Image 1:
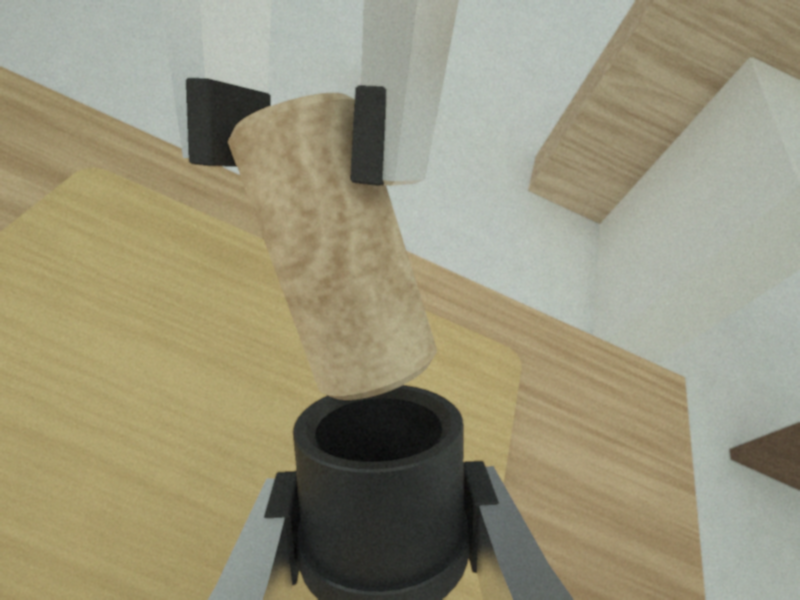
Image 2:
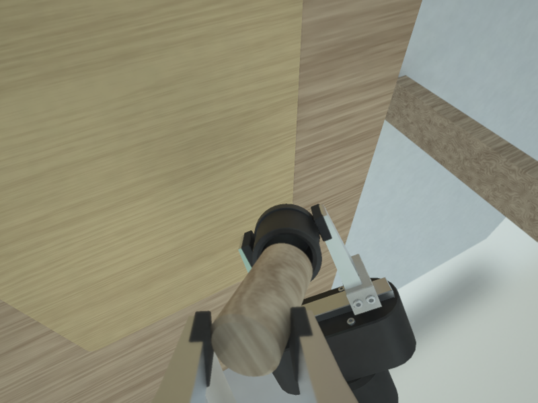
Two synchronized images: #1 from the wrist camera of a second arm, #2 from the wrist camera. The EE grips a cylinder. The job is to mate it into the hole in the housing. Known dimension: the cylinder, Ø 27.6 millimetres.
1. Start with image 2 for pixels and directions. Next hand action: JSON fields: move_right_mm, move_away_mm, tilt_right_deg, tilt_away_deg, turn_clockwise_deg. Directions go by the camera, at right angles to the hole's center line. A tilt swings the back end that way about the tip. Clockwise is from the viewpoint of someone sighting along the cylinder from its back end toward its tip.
{"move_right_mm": 0.1, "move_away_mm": 2.3, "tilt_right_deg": 16, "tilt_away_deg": -2, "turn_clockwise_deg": 0}
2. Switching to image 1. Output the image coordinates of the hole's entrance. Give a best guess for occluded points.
(378, 419)
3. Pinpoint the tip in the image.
(380, 374)
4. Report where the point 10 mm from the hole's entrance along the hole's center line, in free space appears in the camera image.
(376, 378)
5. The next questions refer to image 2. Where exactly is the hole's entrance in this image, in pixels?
(286, 260)
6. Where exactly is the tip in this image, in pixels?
(286, 265)
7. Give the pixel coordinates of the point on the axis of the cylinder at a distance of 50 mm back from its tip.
(249, 335)
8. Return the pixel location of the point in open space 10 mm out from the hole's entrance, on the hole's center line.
(286, 269)
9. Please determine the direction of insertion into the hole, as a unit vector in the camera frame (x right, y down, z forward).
[0.05, -0.33, 0.94]
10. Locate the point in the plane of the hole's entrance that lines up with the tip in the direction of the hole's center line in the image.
(286, 256)
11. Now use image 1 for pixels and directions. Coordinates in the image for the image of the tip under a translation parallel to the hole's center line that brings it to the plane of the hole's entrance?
(381, 414)
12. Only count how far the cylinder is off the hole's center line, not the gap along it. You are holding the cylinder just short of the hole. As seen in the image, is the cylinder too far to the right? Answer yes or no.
Yes
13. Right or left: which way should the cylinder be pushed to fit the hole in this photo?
It should be pushed to the left.
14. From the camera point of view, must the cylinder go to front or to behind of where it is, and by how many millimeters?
To front, 2.2 mm
